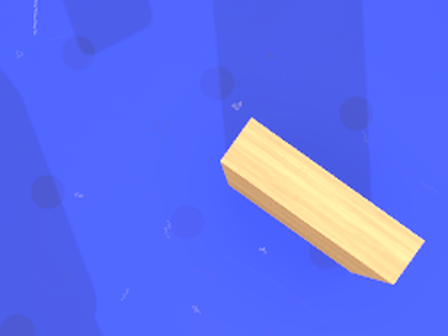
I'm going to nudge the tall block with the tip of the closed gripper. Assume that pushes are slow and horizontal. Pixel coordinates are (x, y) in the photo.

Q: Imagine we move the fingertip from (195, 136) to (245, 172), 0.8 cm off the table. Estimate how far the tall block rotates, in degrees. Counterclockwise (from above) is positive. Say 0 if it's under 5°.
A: 0
